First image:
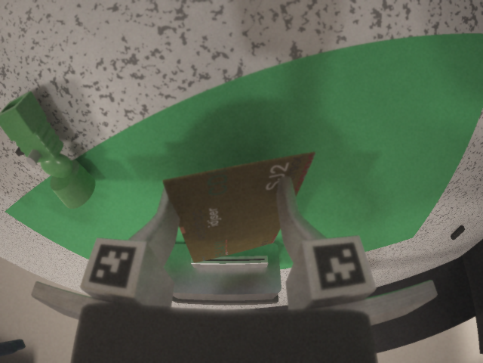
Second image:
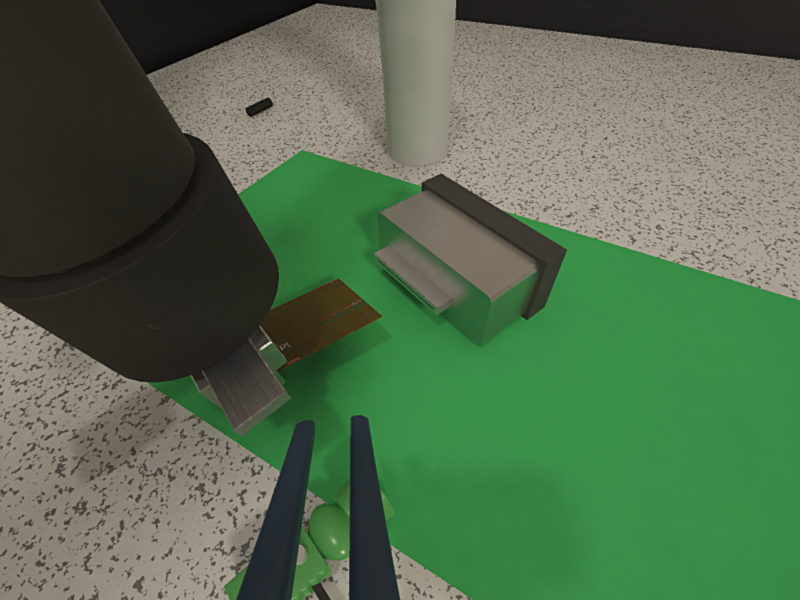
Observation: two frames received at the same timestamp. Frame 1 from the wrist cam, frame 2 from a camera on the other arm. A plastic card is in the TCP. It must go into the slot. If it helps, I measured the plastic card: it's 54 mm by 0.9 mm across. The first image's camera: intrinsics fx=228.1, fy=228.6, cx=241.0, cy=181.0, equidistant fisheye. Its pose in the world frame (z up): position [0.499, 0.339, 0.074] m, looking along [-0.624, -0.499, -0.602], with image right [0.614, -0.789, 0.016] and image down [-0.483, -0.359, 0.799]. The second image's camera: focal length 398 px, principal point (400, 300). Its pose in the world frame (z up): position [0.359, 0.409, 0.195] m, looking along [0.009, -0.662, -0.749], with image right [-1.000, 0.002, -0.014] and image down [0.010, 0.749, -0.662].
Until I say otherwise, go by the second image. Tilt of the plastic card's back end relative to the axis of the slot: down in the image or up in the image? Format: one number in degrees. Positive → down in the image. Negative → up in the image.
-4
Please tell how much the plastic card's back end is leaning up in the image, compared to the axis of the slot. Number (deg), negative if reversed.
+4
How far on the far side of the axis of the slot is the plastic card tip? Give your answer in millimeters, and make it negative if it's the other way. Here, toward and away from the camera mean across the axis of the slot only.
+0.1
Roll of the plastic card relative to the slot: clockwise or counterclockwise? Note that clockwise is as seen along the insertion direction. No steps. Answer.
Counterclockwise
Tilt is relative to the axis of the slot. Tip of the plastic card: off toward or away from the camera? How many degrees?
Toward, 3°
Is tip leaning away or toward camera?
toward
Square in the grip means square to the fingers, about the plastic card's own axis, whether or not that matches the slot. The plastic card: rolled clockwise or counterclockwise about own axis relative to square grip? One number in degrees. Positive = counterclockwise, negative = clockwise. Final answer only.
+16
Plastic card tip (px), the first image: (234, 252)
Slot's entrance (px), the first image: (229, 260)
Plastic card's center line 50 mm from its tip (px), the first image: (239, 217)
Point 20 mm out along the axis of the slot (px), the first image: (227, 251)
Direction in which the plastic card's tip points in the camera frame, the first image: [-0.07, 0.60, 0.80]
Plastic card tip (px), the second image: (358, 295)
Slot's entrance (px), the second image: (403, 282)
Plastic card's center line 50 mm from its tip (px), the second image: (277, 335)
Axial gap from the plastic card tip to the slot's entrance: 28.9 mm
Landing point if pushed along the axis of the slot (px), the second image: (397, 273)
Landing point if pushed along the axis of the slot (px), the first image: (236, 265)
